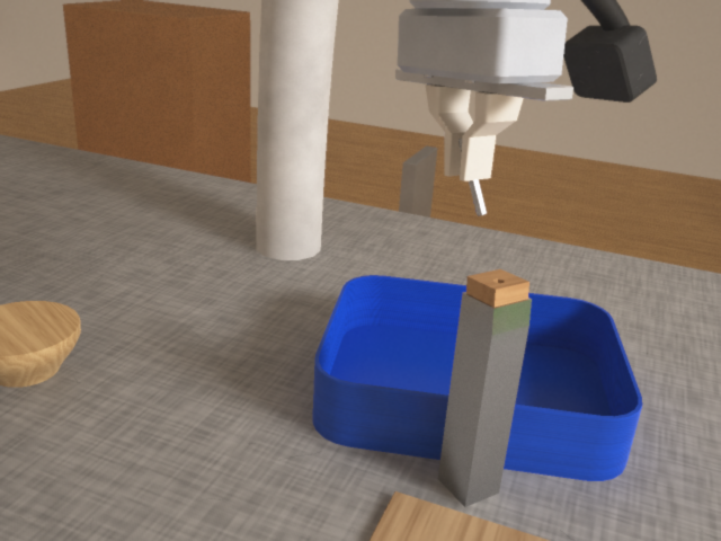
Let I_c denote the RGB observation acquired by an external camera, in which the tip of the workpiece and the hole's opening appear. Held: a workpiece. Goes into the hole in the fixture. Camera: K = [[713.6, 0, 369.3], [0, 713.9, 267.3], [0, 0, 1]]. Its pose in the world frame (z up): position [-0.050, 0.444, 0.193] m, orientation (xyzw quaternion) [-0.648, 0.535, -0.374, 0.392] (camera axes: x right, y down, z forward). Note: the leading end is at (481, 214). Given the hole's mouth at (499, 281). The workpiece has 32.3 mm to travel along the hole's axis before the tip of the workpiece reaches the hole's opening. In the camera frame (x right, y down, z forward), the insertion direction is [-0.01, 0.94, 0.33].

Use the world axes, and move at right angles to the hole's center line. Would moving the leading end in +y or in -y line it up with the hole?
-y

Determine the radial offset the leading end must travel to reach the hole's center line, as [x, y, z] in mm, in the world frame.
[-12.8, -11.1, 1.7]

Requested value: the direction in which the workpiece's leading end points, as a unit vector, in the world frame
[-0.16, -0.36, -0.92]

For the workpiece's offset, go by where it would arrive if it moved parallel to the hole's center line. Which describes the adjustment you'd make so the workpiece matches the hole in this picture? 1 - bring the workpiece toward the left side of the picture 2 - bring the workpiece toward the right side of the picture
2

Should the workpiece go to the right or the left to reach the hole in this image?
The right

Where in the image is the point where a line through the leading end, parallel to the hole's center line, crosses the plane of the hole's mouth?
(477, 271)

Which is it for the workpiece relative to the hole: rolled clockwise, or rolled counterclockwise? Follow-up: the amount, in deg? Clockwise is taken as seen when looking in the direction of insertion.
Unclear from this view: probably between 32° clockwise and 20° counterclockwise. I'd look again from closer, or from another side.

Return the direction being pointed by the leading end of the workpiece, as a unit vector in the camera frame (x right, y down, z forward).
[0.27, 0.94, 0.20]

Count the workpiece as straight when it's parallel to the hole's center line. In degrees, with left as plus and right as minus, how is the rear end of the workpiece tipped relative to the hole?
+18°

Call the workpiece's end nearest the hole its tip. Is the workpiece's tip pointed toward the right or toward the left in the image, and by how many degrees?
Toward the right, 18°

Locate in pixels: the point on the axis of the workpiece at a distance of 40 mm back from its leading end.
(463, 141)

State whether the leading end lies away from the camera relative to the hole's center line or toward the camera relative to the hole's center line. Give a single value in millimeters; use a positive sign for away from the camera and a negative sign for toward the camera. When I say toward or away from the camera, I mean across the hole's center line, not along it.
12.5

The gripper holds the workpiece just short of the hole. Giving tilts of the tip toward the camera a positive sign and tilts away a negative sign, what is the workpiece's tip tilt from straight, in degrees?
+4°

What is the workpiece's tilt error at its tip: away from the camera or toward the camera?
The tip is off by 4° toward the camera.

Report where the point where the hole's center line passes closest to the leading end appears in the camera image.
(503, 222)
